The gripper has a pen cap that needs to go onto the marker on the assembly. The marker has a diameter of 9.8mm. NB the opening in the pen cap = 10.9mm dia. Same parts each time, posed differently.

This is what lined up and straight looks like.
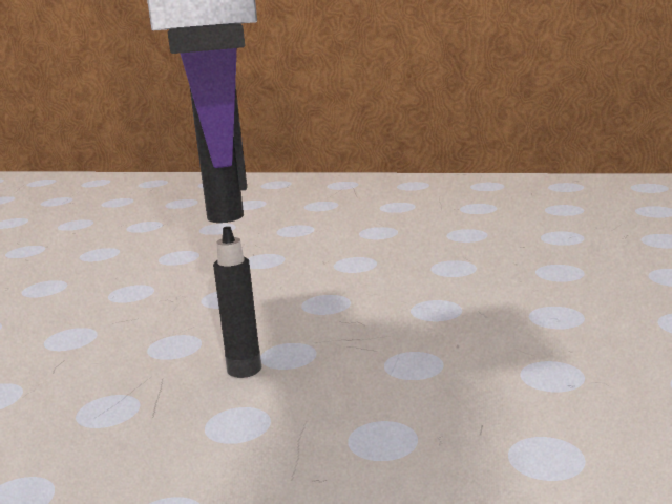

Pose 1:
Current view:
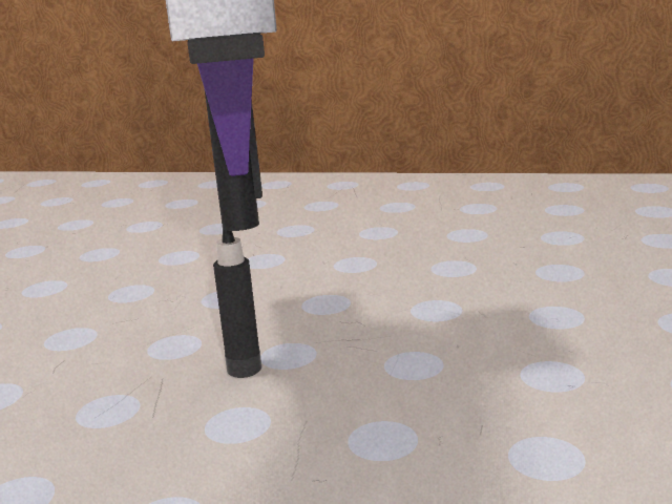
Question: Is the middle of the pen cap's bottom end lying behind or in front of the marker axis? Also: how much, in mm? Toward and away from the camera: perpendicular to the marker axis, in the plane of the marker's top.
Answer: 4.1 mm in front
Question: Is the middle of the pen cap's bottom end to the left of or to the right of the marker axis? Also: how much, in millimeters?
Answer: 5.1 mm right
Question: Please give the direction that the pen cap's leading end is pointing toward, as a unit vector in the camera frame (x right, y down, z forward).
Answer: [0.09, 0.96, 0.27]

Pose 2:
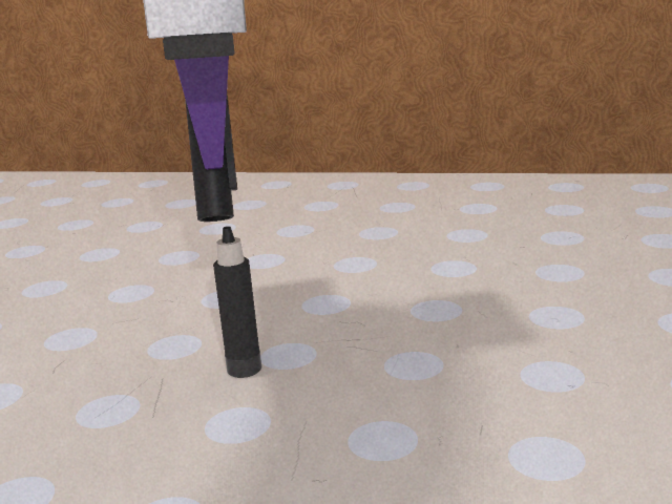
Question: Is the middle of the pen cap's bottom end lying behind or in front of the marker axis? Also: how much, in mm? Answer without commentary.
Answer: 3.0 mm behind
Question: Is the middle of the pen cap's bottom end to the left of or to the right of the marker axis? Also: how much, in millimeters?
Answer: 3.5 mm left
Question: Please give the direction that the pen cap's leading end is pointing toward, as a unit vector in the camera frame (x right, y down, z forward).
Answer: [0.12, 0.99, -0.10]

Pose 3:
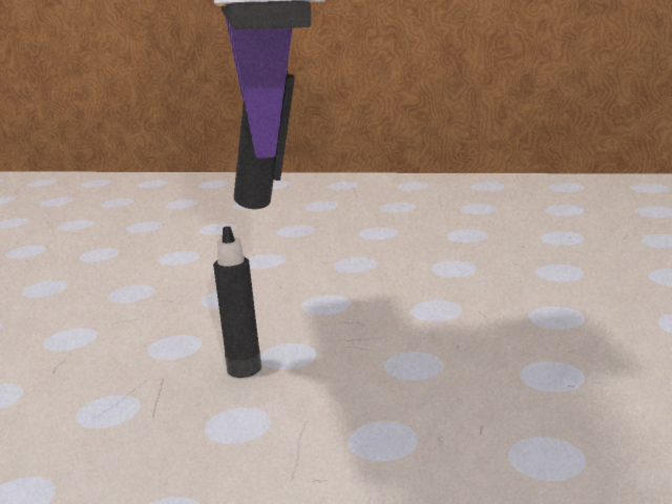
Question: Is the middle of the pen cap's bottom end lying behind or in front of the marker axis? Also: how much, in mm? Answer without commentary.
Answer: 3.6 mm in front
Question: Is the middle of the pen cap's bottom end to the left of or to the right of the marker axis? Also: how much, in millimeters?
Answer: 10.2 mm right
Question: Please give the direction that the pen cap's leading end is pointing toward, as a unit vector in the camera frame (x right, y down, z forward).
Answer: [-0.16, 0.80, 0.58]

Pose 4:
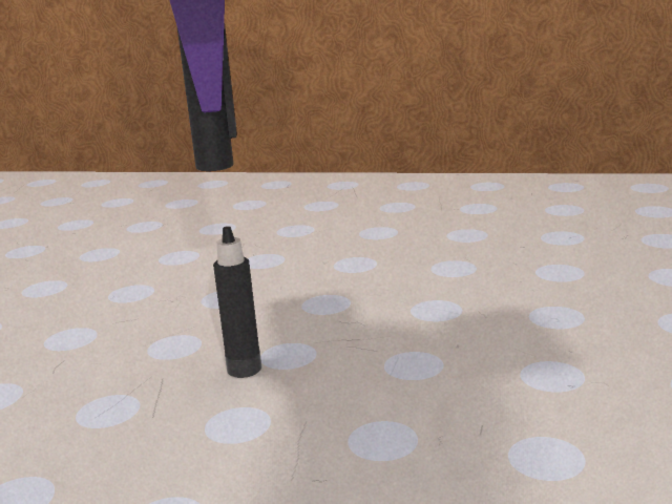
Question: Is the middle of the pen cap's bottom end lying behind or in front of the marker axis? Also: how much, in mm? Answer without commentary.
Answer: 1.5 mm in front
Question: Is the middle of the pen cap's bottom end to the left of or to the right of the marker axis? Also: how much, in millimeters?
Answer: 1.5 mm left
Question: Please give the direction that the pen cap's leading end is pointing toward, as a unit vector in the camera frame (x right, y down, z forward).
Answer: [0.06, 0.93, 0.36]

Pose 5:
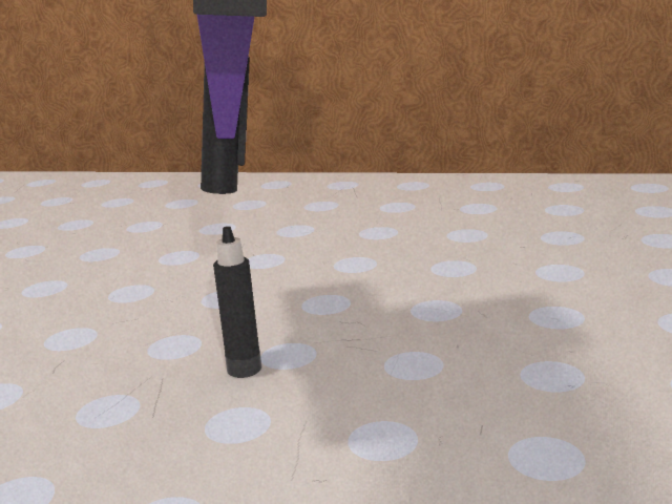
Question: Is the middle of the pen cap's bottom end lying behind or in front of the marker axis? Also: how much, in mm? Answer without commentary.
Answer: 6.7 mm behind
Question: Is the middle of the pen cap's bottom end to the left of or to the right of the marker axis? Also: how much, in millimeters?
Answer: 1.1 mm left
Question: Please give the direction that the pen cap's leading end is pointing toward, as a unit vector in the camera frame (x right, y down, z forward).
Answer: [-0.08, 0.96, 0.28]

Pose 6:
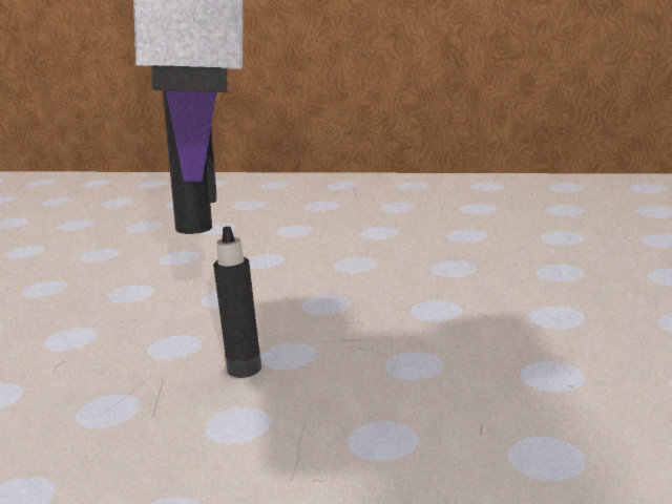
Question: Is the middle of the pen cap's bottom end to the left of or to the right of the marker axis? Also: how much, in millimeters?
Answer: 11.8 mm left
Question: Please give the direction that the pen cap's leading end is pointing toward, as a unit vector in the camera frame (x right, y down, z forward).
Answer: [0.03, 0.95, 0.30]
